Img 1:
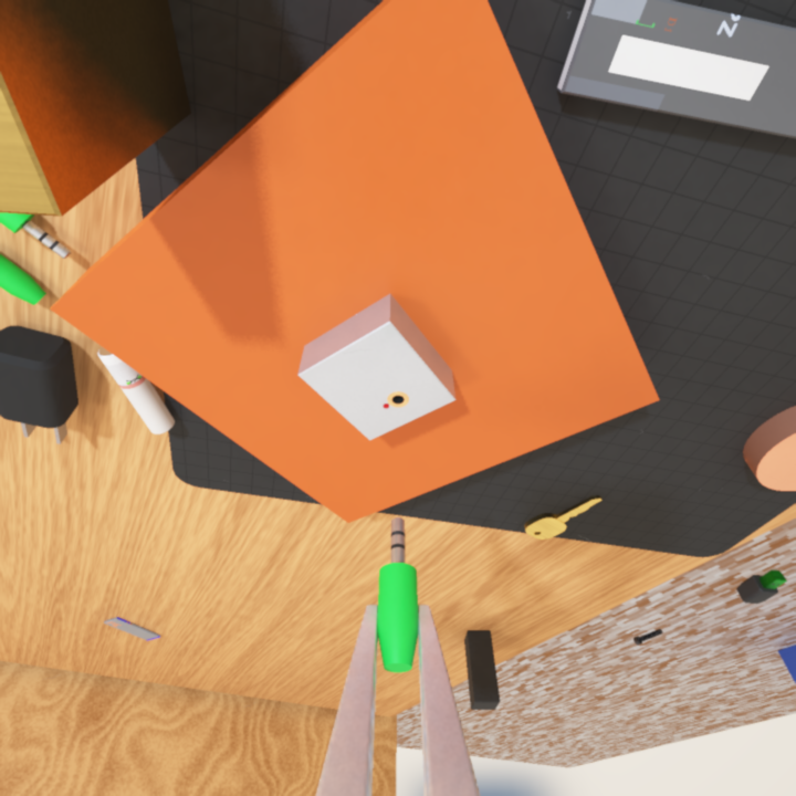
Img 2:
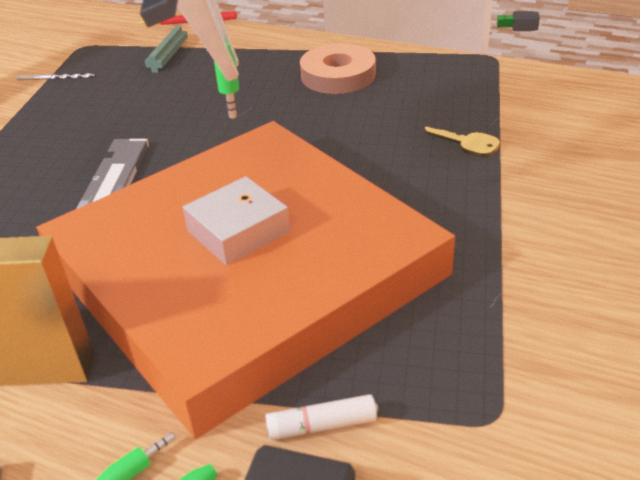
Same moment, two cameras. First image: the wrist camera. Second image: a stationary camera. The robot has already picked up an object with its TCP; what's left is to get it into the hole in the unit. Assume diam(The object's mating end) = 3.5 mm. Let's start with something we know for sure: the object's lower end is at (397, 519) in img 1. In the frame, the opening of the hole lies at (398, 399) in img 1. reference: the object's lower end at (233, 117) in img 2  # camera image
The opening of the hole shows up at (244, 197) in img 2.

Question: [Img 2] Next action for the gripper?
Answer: It's lined up and straight, so guide it straight in.
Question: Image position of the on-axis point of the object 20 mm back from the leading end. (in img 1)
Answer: (397, 597)
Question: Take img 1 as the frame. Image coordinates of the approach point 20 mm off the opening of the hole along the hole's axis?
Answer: (398, 446)
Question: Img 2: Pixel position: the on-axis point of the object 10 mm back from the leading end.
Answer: (230, 97)
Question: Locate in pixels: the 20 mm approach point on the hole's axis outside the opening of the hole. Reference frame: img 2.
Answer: (239, 163)
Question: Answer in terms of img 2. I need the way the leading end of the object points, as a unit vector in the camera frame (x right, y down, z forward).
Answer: [0.06, 0.77, 0.64]
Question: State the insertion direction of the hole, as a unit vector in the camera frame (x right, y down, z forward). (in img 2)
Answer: [0.06, 0.77, 0.64]
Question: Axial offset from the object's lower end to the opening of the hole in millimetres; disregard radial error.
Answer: 44.7 mm
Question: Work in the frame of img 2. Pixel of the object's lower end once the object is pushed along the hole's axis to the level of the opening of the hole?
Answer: (244, 197)
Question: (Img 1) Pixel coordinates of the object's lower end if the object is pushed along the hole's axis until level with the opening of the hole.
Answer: (397, 399)
